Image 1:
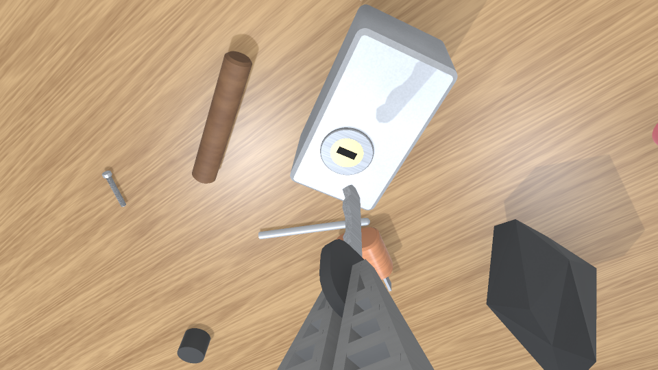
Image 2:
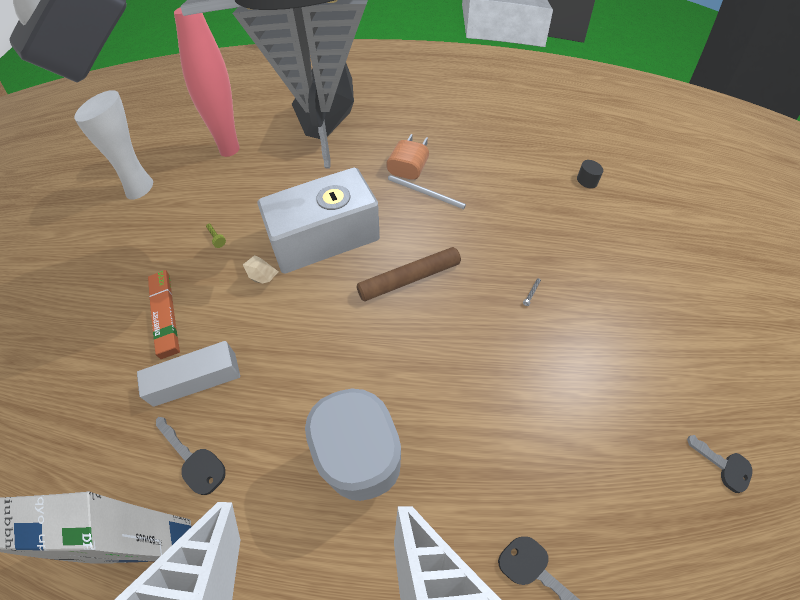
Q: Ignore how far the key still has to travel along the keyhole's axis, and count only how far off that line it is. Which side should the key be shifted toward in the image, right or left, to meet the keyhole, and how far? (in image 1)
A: Left, 2.5 mm
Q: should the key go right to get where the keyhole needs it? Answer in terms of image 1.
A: no
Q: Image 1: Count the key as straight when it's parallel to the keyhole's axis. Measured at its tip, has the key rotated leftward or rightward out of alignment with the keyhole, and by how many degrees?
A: Leftward, 2°
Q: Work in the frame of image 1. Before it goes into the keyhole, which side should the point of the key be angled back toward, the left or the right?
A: It should be angled back toward the right.
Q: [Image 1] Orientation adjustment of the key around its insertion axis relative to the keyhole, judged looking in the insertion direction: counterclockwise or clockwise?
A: counterclockwise
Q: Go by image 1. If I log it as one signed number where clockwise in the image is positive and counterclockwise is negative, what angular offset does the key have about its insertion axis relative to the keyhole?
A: 28°
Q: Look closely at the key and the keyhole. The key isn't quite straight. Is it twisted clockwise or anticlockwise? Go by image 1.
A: clockwise
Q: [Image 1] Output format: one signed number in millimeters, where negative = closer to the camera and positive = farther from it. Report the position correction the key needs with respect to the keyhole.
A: -1.2
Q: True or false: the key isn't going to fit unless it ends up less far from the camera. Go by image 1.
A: True
